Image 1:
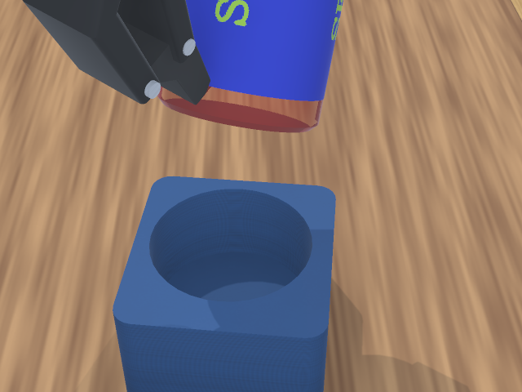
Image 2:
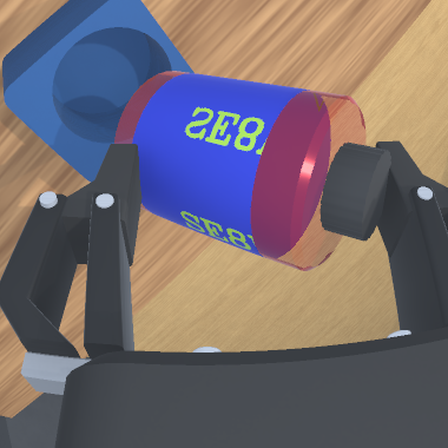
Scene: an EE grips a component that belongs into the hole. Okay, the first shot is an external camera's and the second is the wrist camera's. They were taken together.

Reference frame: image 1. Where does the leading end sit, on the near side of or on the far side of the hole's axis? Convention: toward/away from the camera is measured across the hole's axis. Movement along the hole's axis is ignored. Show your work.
Image 1: leading end at [237, 114], hole at [230, 241]
Image 2: leading end at [163, 140], hole at [114, 88]
Let g be the gap along the axis, d the offset away from image 1's camera, and s the offset to the right in image 1
s ≈ 3.5 mm
In image 1 it looks 40.3 mm out along the axis: 0.73 g + 0.69 d - 0.01 s = 40.3
In image 2 it looks 4.1 mm across the axis (right is positive): 0.96 d + 0.27 s = 4.1
Solving: g = 52.1 mm, d = 3.3 mm
=> far side

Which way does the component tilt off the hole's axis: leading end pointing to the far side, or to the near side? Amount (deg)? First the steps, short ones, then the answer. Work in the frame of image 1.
If it were straight, the component would be seen about 55° from end-on
It's seen about 82° from end-on
Its rear end leans 82 - 55 = 27° to the far side, so its leading end points to the near side
=> 27 deg to the near side

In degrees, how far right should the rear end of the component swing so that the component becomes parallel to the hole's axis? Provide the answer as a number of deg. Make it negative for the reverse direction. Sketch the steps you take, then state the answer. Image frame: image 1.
Leading end at [237, 114]
30 mm back along its center line: [253, 20]
If it were straight, that would be at [235, 31]
The difference has a component of 19.8 px right
At about 3.28 px/mm, that's 19.8 / 3.28 = 6.0 mm
Its rear end leans asin(6.0 / 30) = 12° that way, so its leading end points left
=> -12

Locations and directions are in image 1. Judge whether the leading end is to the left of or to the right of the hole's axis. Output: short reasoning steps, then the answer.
Leading end at [237, 114], hole at [230, 241]
Gap along the axis ≈ 52.5 mm
Pushed straight in, it lands at [240, 234]
Its miss has a component of 9.8 px right
Scale that way ≈ 2.78 px/mm
Offset = 9.8 / 2.78 = 3.5 mm
=> right
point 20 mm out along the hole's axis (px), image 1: [229, 198]
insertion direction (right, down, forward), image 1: [0.00, 0.76, 0.65]
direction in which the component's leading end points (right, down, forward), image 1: [-0.18, 0.96, 0.23]
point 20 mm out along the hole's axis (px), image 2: [126, 105]
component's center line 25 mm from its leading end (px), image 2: [218, 155]
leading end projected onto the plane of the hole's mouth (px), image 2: [124, 87]

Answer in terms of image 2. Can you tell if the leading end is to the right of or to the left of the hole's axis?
right

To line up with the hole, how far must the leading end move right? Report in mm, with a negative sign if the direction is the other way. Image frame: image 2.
-4.8
